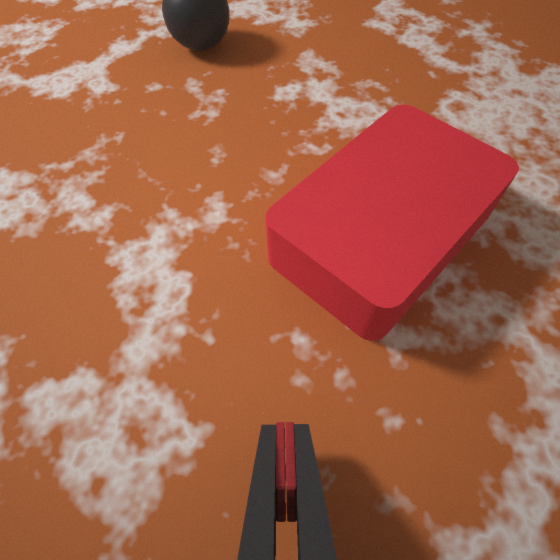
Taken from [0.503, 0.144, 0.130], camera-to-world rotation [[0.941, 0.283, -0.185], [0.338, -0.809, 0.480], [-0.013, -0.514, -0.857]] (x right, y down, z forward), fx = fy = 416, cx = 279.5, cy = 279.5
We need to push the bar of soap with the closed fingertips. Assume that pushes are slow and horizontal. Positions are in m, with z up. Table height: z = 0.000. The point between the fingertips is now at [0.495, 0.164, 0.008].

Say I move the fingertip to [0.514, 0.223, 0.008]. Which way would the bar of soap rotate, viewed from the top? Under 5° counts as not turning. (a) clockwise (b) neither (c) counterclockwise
c
